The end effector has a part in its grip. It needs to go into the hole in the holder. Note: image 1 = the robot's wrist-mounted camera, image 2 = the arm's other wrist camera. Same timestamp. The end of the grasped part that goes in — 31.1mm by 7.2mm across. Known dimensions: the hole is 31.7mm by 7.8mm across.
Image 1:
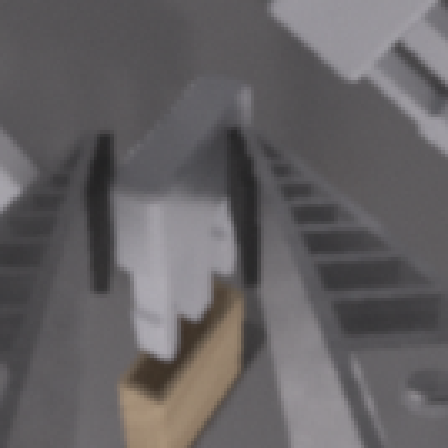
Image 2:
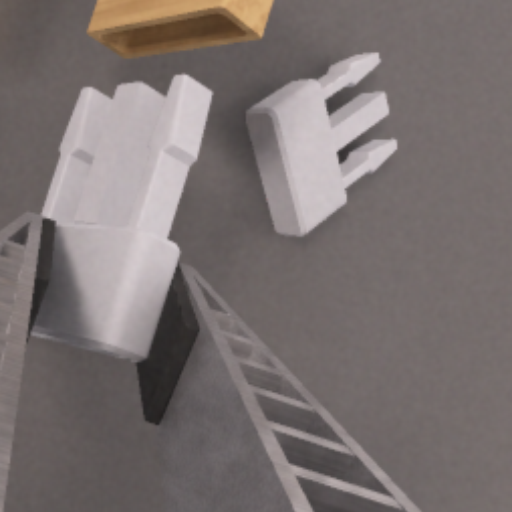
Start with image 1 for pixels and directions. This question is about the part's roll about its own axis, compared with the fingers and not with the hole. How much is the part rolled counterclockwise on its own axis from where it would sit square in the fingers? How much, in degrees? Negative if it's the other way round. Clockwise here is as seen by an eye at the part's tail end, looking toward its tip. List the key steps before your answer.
Across its tip, its midline runs from [173, 298] to [203, 311]
Square in the fingers, that would run from [171, 306] to [206, 304]
So it's rolled about 32° clockwise
Answer: -32

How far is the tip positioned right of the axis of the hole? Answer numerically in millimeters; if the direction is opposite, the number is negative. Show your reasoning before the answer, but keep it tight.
Tip at [188, 305], hole at [183, 335]
Gap along the axis ≈ 11.5 mm
Pushed straight in, it lands at [189, 338]
Its miss has a component of 6.1 px right
Scale that way ≈ 4.62 px/mm
Offset = 6.1 / 4.62 = 1.3 mm
Answer: 1.3

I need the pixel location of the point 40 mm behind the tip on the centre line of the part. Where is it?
[184, 159]

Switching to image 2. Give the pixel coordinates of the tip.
[143, 90]

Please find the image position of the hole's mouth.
[168, 35]

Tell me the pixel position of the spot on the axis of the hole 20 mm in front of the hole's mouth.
[135, 138]

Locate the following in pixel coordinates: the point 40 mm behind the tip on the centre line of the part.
[75, 303]

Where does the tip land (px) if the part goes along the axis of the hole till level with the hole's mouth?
[162, 31]

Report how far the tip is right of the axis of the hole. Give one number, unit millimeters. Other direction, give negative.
-1.2

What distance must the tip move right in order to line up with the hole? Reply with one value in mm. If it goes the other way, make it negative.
1.2
